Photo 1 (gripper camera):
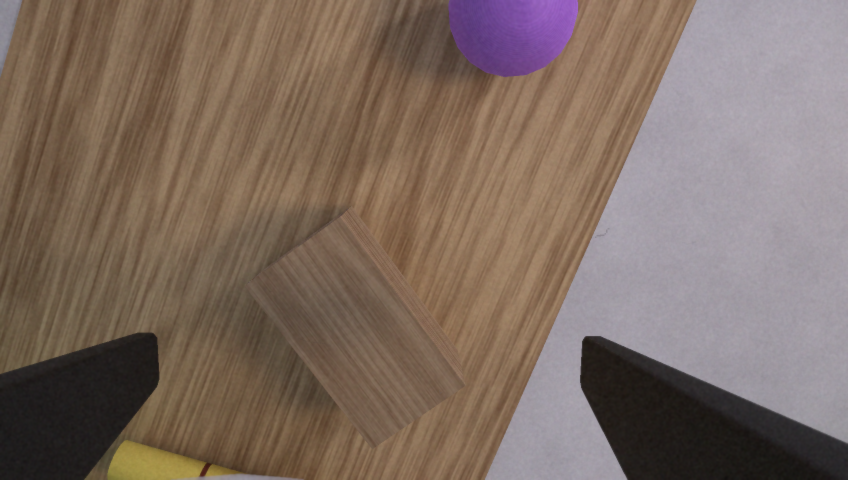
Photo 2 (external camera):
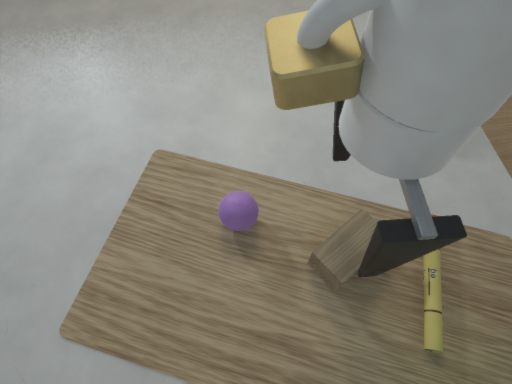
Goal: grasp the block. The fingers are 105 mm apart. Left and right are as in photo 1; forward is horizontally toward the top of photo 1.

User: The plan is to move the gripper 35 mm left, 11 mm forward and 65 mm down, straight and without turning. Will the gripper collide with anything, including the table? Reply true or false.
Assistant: false

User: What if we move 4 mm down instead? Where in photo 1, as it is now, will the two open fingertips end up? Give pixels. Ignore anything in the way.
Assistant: [165, 351] and [576, 353]

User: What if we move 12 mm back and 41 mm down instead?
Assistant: [214, 350] and [544, 352]

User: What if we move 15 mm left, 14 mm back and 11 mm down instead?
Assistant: [125, 392] and [514, 394]

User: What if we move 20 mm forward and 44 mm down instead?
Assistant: [212, 247] and [545, 251]

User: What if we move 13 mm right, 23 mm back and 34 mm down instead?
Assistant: [251, 392] and [589, 394]

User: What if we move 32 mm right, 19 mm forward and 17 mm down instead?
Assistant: [298, 267] and [683, 271]

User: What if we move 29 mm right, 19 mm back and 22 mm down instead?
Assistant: [296, 393] and [656, 395]
